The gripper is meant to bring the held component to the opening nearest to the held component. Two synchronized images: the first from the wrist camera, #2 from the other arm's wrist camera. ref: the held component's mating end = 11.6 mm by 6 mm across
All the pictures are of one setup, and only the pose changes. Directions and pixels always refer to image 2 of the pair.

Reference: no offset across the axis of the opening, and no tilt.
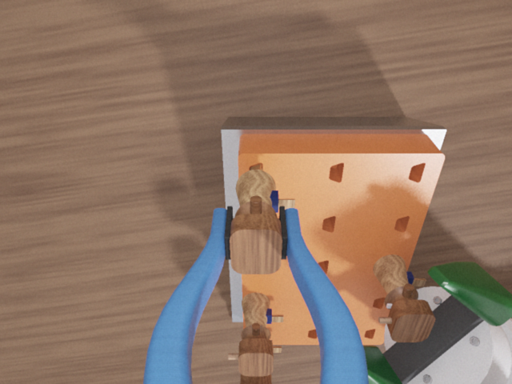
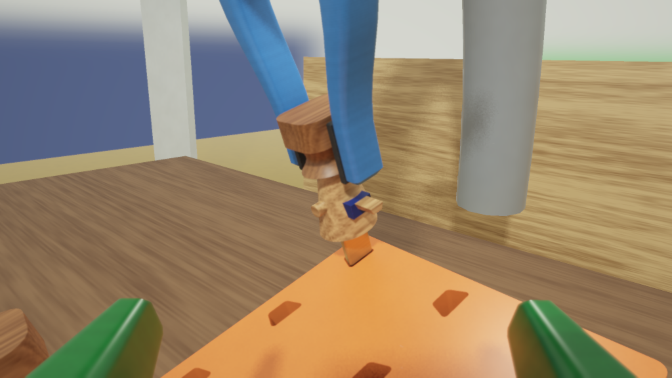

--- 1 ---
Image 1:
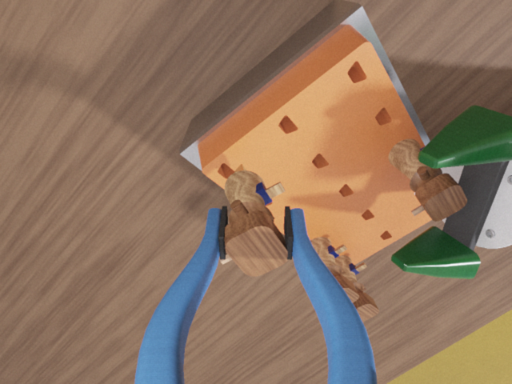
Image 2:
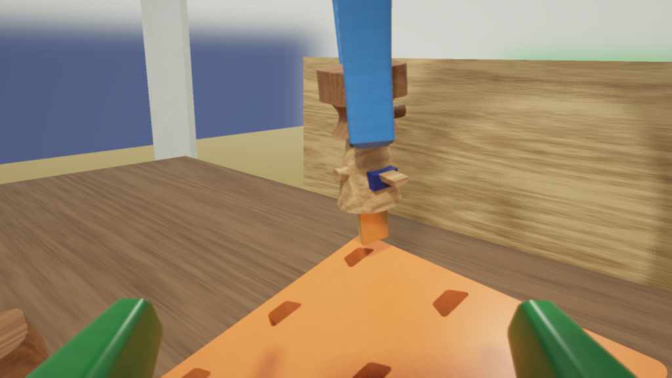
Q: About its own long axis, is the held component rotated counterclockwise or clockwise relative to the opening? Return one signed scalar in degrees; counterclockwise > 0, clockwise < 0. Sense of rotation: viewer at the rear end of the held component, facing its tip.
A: -10
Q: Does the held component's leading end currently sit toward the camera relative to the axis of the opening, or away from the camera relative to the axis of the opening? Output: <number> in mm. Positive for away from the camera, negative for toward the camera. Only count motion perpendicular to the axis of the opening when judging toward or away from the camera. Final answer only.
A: -7.3
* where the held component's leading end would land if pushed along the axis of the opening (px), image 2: (377, 262)

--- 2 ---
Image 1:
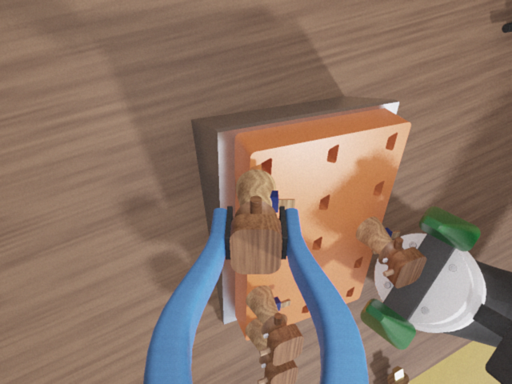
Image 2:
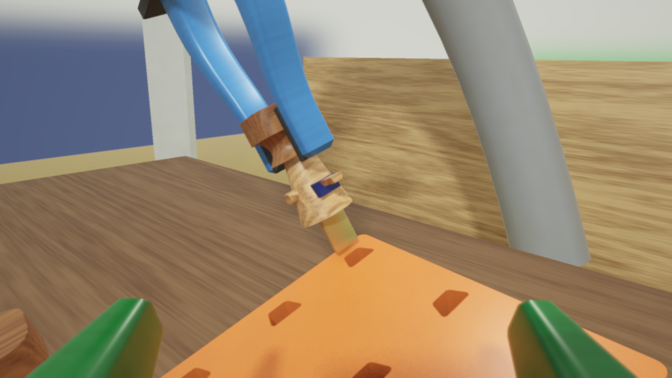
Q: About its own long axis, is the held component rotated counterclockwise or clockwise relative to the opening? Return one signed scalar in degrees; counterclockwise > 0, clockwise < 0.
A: 2
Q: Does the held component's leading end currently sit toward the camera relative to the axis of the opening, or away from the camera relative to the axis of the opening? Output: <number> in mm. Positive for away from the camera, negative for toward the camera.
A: 5.5
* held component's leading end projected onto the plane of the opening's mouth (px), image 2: (345, 250)

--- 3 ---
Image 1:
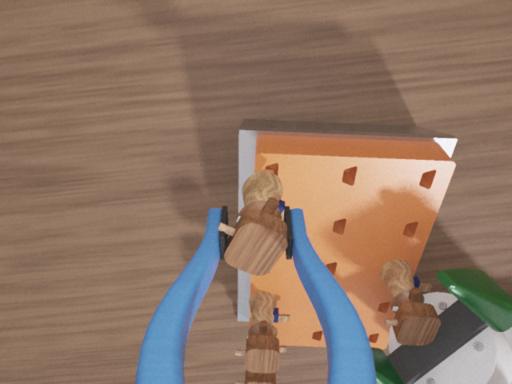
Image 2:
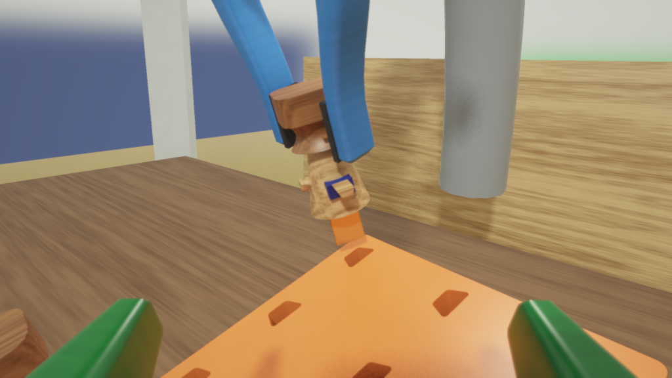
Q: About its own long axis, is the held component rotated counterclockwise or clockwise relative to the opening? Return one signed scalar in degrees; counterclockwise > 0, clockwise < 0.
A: -24
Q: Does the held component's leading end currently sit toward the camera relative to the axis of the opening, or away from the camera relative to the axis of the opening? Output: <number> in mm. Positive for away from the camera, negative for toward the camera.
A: 4.0
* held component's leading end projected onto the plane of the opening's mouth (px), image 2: (352, 250)
